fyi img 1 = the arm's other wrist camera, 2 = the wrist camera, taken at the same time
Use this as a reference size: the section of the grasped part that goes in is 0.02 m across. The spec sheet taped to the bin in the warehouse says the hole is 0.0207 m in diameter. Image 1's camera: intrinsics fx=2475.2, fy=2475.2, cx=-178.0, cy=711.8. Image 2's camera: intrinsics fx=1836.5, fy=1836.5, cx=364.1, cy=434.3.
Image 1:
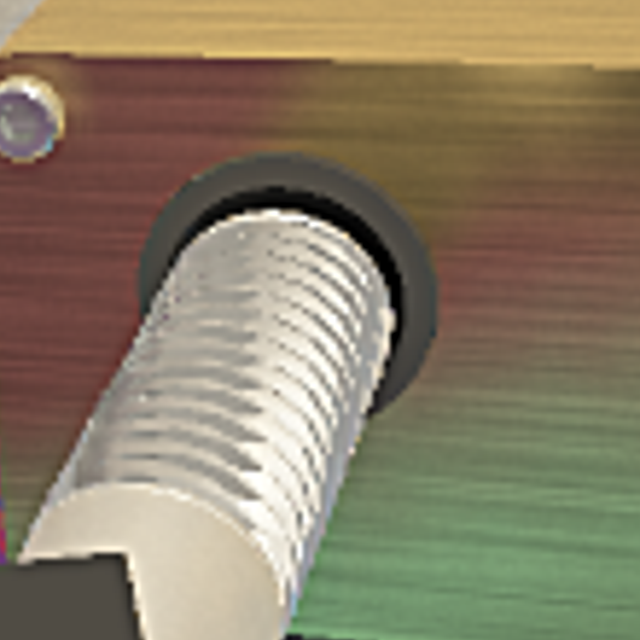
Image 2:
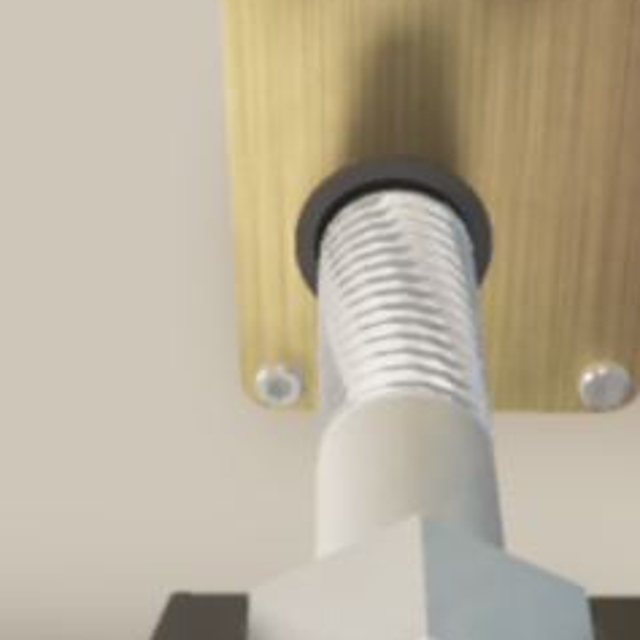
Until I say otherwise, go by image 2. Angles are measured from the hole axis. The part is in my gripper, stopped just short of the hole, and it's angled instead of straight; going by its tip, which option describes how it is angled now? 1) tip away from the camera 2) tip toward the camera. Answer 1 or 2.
1
